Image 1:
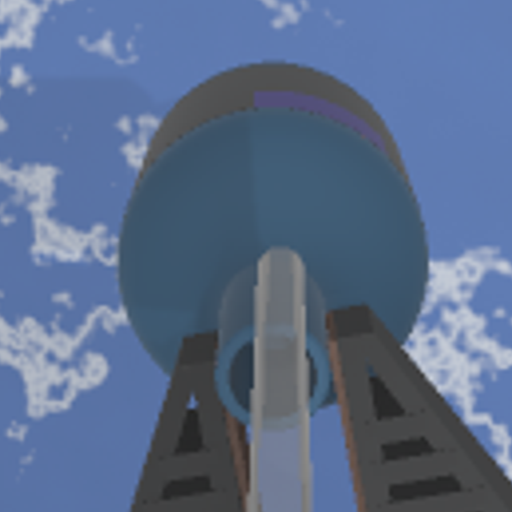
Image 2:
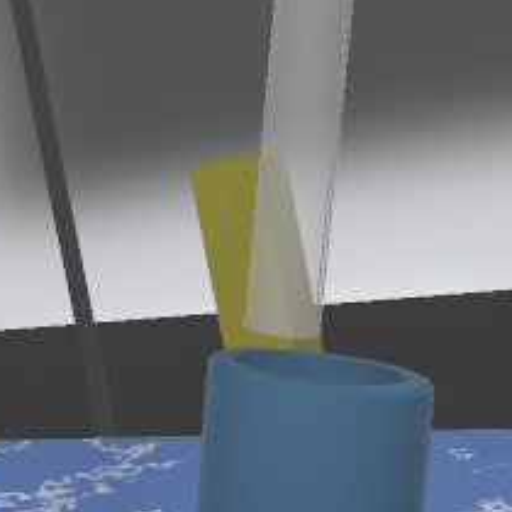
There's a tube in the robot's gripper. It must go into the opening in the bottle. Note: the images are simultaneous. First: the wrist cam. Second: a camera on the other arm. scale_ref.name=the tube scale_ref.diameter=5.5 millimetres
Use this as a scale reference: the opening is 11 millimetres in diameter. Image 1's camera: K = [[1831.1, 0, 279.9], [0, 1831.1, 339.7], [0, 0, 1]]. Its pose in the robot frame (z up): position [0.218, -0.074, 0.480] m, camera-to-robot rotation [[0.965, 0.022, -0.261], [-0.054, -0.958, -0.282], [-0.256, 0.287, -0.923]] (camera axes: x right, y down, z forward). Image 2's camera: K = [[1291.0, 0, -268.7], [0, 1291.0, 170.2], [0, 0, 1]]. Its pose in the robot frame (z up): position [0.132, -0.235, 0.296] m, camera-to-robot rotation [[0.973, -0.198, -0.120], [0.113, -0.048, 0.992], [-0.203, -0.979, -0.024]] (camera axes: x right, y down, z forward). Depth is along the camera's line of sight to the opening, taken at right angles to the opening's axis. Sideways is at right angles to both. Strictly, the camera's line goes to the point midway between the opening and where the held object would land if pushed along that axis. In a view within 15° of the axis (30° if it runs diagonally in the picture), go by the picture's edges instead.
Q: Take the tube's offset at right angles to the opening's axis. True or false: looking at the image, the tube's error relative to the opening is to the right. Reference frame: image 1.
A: True
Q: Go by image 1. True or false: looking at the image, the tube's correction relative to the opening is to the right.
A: False
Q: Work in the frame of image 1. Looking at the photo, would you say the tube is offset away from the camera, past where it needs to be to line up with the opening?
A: No
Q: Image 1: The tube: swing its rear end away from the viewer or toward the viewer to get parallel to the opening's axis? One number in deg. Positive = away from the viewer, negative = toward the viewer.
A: -4
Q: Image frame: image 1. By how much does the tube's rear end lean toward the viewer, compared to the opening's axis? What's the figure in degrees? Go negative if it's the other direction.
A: -4
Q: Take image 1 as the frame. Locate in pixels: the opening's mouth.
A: (272, 377)
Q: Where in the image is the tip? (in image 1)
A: (280, 269)
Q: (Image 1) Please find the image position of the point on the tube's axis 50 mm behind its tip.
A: (280, 429)
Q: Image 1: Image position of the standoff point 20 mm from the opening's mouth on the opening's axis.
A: (272, 430)
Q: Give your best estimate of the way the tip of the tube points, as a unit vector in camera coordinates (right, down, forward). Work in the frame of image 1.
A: [0.00, -0.34, 0.94]
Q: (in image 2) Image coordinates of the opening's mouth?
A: (317, 366)
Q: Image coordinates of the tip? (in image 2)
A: (281, 330)
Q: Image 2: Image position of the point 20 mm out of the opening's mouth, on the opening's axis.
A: (341, 79)
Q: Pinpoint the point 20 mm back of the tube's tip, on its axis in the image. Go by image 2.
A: (305, 80)
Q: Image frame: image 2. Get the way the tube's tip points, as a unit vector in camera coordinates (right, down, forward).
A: [-0.04, 0.99, 0.12]
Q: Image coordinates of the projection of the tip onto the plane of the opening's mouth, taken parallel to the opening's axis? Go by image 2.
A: (281, 334)
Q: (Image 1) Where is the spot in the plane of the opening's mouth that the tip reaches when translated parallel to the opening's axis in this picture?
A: (280, 268)
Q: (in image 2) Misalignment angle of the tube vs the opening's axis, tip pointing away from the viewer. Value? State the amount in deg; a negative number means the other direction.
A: 4
